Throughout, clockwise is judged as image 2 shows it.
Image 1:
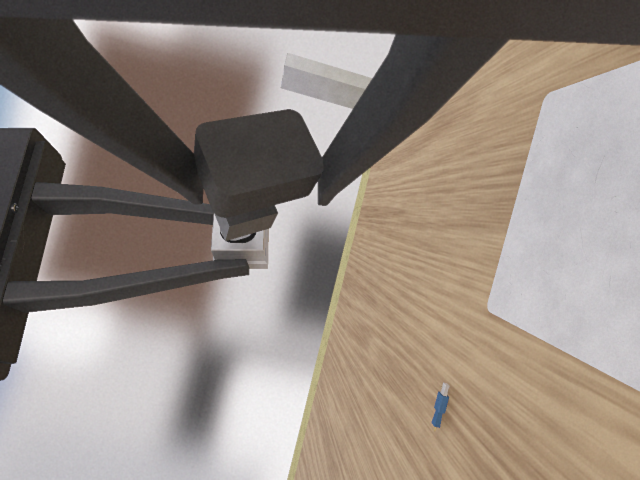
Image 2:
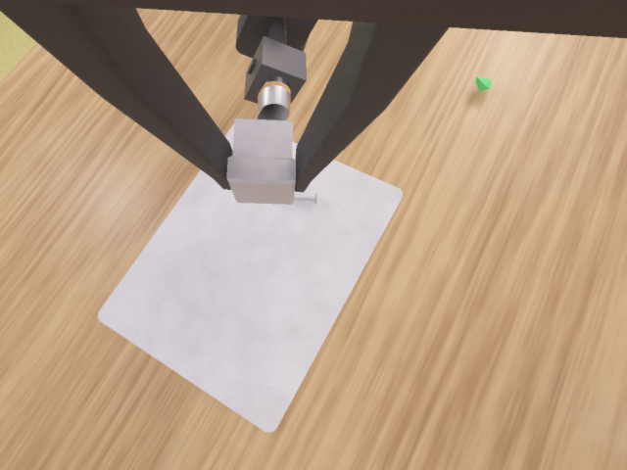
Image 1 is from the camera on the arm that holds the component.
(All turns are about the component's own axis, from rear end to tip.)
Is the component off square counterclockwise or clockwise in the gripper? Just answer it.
Clockwise
